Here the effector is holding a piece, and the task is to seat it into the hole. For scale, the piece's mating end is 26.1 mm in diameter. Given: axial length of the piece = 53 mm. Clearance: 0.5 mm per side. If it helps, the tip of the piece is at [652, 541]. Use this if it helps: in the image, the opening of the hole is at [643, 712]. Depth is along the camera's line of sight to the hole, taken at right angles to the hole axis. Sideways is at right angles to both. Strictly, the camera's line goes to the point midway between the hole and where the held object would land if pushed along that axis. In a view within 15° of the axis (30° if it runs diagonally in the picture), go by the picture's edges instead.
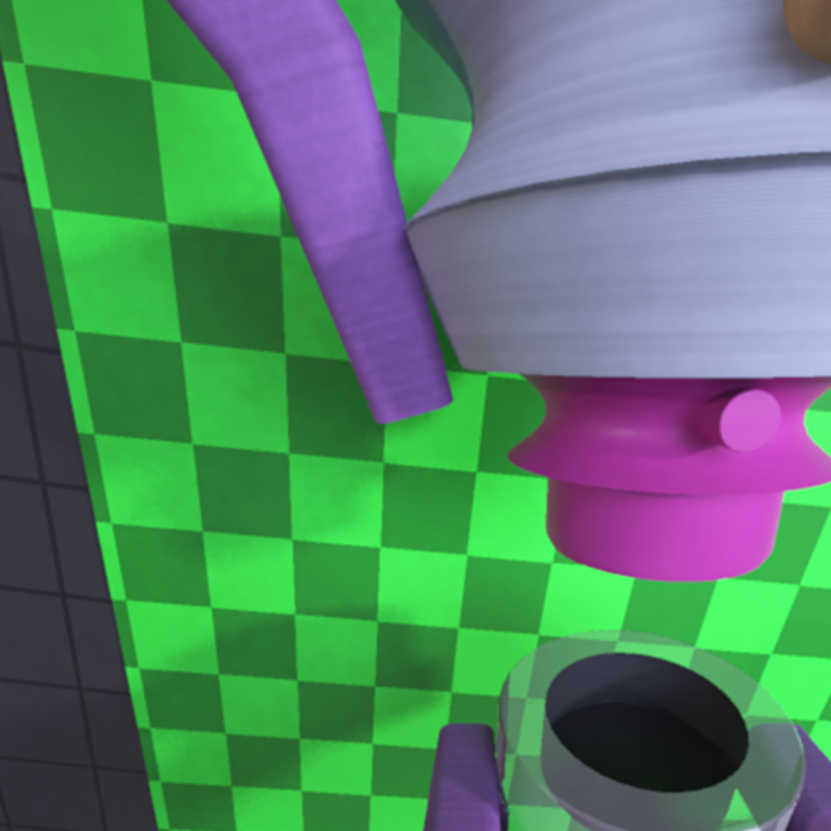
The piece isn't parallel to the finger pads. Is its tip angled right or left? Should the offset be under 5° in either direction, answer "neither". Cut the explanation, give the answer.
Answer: left
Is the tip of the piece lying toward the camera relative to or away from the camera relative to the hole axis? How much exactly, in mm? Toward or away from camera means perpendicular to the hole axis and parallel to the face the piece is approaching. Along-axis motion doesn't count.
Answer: away, 2 mm
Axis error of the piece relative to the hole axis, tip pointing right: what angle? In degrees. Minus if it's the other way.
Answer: 3
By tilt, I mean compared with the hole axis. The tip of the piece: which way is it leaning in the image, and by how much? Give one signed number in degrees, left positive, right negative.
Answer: -3°
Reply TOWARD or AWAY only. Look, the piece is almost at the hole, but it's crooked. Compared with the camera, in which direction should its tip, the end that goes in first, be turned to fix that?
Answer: AWAY
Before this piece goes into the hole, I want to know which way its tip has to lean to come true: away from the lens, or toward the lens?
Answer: Away from the lens
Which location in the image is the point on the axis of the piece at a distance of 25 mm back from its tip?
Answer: [677, 318]
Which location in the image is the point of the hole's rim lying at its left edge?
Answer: [548, 688]
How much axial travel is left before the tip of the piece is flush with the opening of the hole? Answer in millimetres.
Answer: 25 mm
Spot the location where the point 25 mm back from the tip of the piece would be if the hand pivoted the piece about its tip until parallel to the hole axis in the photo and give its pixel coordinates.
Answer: [691, 319]
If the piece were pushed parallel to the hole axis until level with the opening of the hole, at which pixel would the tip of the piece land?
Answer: [624, 696]
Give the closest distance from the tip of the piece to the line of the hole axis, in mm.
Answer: 4 mm
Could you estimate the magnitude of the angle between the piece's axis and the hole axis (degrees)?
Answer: 7°
